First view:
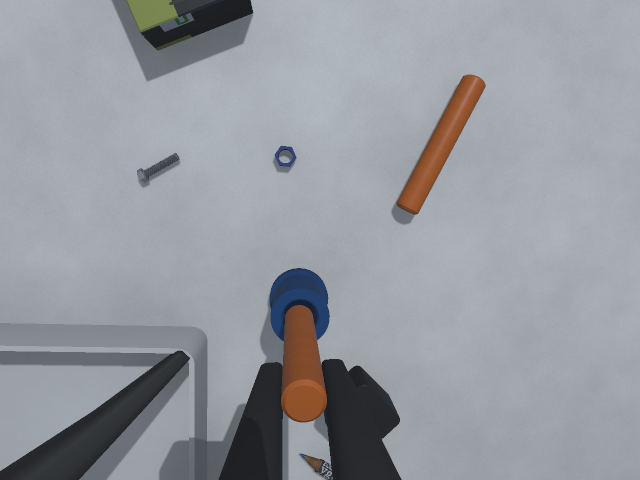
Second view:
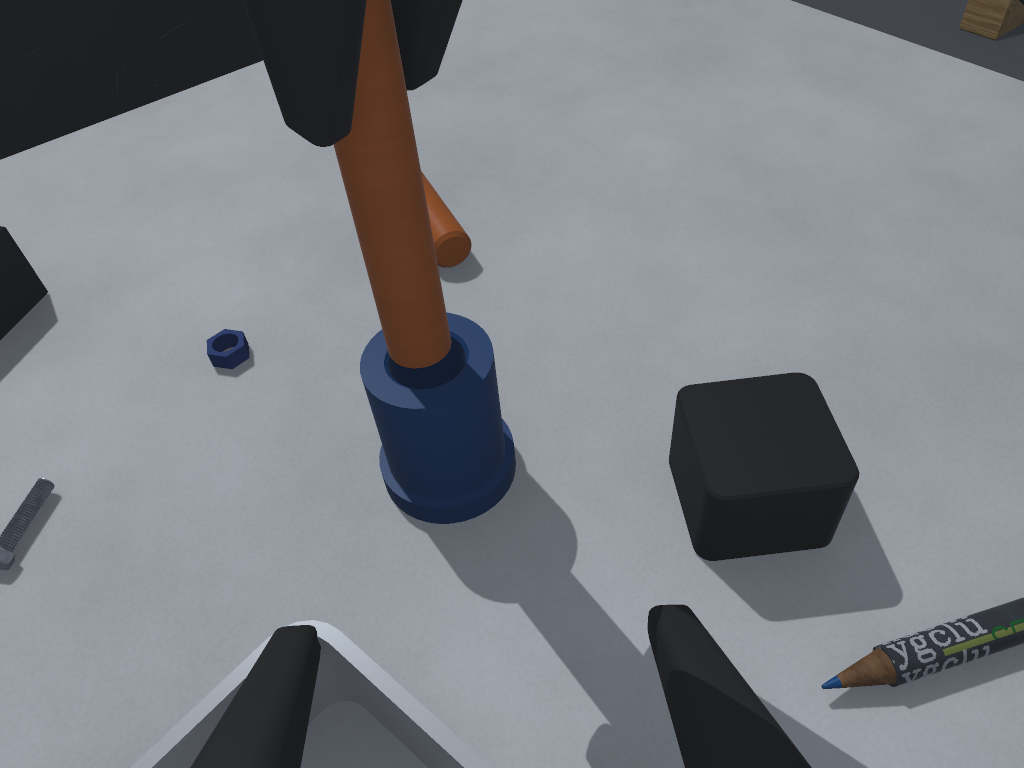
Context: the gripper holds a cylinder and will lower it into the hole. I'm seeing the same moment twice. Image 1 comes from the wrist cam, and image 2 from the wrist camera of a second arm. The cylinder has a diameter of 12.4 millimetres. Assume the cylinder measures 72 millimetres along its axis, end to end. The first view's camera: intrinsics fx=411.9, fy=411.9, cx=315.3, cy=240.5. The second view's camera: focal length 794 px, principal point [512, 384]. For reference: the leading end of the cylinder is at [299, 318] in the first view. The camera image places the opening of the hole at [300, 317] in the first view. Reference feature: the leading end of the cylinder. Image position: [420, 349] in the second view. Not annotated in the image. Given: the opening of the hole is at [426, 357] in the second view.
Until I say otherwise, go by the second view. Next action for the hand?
It's lined up and straight, so slide it straight in.
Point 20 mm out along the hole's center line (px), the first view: [301, 333]
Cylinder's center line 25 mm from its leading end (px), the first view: [300, 338]
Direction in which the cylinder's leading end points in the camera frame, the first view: [-0.06, -0.13, 0.99]
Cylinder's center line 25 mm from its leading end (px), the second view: [398, 246]
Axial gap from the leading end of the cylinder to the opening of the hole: 2 mm
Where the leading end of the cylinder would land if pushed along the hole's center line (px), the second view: [422, 358]
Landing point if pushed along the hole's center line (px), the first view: [298, 316]
